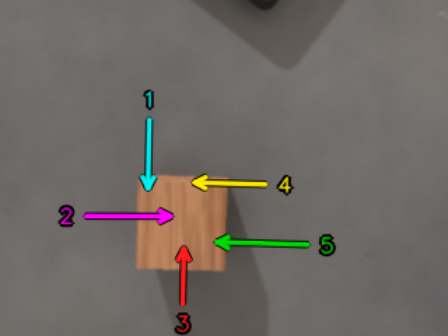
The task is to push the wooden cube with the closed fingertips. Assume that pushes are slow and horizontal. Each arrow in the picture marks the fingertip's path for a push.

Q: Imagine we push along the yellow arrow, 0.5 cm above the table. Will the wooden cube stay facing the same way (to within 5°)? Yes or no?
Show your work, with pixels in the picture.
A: The push goes from (265, 184) to (194, 182).
In the picture, it goes mostly left.
The center of mass is at (185, 219).
The push's line passes above the center of mass.
Pushing left, above the center of mass, turns it counterclockwise.
Answer: No
